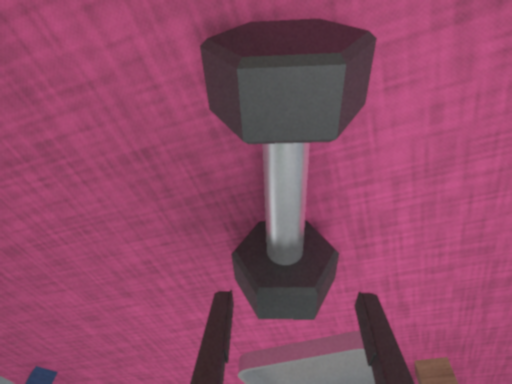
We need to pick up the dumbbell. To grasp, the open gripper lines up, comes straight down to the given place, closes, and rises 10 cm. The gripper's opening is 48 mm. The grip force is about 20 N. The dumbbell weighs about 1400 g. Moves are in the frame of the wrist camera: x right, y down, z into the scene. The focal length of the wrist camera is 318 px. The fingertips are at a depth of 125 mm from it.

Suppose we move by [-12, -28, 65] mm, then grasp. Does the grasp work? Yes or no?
No

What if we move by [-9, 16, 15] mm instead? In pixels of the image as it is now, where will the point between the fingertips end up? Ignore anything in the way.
[270, 321]

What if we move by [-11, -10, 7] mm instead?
[266, 267]
